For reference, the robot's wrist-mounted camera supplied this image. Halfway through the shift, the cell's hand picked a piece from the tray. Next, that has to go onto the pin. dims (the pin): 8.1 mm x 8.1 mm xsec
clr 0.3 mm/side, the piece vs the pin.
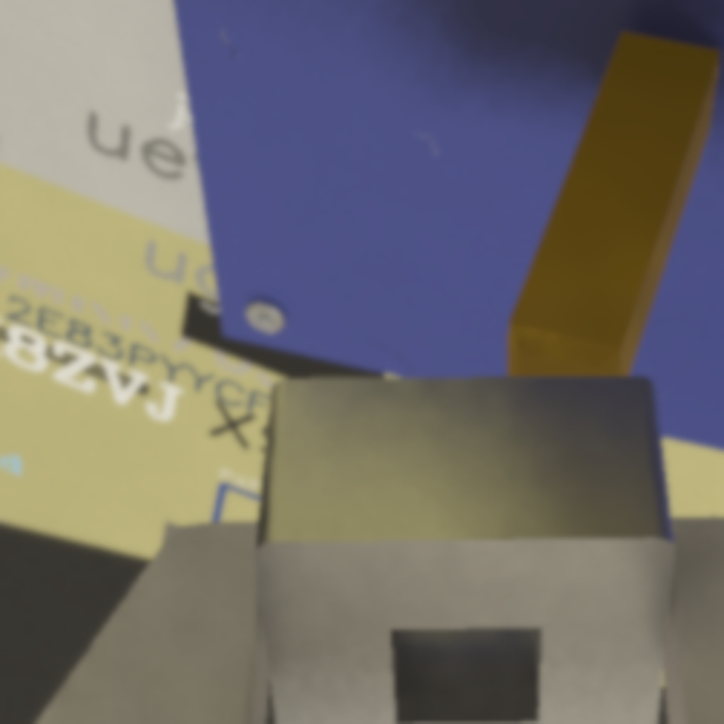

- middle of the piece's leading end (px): (464, 512)
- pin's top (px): (557, 385)
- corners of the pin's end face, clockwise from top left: (518, 348), (600, 366), (595, 422), (516, 403)
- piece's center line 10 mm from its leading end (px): (466, 627)
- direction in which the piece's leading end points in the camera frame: [-0.03, -0.73, 0.69]
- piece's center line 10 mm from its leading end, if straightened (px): (418, 635)
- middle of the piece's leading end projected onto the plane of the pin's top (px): (527, 346)
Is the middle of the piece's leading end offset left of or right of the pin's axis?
left
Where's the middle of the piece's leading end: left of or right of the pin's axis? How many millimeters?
3 mm left
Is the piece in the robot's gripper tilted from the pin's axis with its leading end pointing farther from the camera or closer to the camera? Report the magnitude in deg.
12 deg farther
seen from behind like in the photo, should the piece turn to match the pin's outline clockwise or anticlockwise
clockwise
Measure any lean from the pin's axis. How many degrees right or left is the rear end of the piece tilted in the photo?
15° right.
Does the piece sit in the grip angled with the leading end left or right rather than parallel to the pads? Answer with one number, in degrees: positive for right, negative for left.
0
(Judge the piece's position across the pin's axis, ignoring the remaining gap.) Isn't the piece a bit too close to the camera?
Yes
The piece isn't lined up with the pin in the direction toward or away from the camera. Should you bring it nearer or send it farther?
Farther
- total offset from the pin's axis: 4 mm
